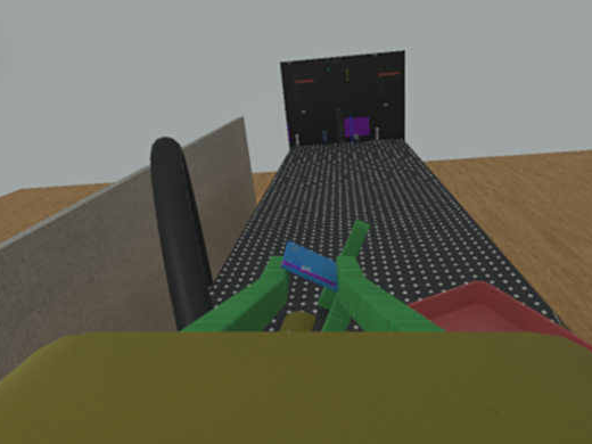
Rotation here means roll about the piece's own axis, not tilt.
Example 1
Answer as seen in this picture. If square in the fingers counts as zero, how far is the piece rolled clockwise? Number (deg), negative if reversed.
25

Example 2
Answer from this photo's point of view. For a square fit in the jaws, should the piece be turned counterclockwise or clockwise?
Counterclockwise

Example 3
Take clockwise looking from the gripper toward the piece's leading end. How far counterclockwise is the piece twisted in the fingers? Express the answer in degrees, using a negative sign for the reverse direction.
-25

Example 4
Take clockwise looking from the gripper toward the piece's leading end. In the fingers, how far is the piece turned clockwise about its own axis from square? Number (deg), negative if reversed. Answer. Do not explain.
25
